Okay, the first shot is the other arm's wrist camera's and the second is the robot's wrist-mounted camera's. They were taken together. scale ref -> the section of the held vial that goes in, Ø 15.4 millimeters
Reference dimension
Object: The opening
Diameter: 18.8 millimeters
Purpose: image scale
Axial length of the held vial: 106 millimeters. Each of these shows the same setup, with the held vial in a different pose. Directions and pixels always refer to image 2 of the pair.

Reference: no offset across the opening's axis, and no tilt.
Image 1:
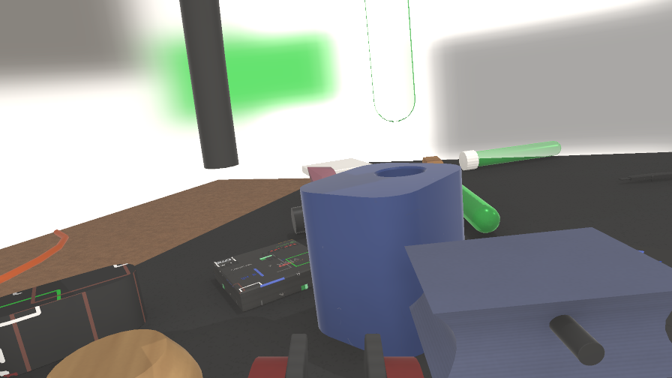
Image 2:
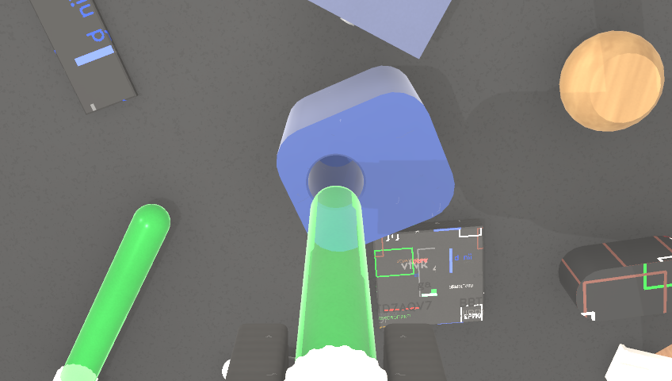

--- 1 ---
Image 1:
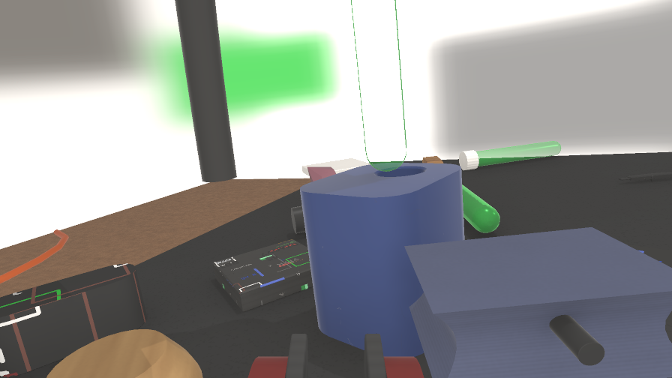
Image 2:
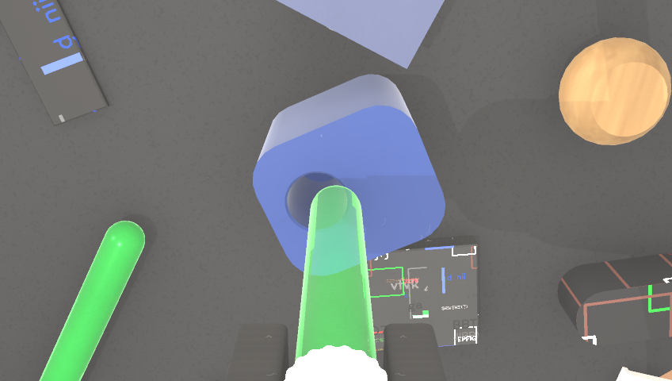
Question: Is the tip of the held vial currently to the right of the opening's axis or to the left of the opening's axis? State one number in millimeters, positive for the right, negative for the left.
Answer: 6

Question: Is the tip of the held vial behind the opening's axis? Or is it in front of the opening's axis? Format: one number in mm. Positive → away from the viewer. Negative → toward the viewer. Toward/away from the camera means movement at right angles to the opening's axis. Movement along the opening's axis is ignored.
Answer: -1

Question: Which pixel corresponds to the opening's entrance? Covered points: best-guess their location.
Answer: (317, 202)

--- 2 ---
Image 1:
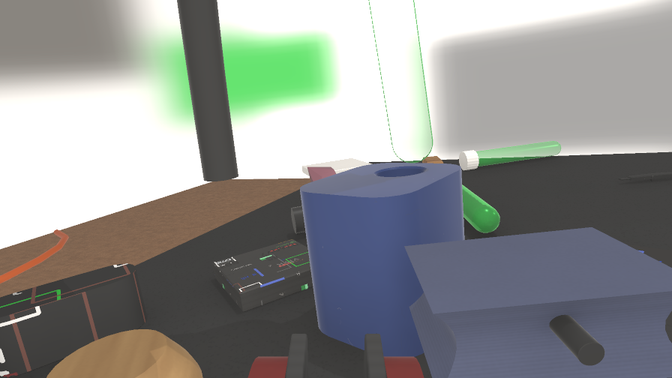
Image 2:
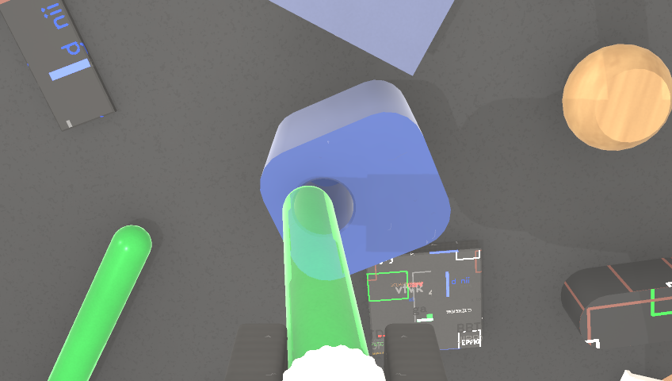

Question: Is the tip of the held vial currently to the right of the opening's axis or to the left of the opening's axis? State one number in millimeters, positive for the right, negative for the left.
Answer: -5

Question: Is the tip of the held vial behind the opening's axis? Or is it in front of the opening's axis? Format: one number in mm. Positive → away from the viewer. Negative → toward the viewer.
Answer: -2

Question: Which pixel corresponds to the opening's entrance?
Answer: (323, 207)

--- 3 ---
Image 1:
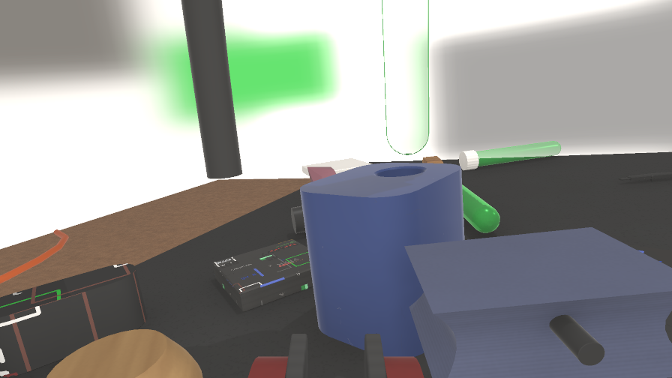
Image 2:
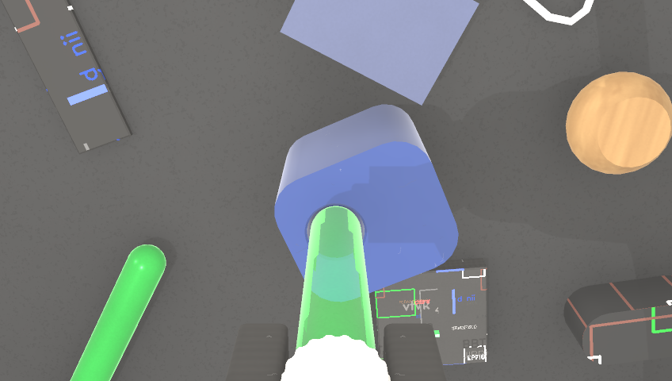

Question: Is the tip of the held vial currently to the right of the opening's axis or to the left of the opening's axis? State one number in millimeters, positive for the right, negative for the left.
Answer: 0

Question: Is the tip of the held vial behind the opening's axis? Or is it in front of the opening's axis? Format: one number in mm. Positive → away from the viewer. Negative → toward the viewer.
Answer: -6

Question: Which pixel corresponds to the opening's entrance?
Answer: (335, 232)
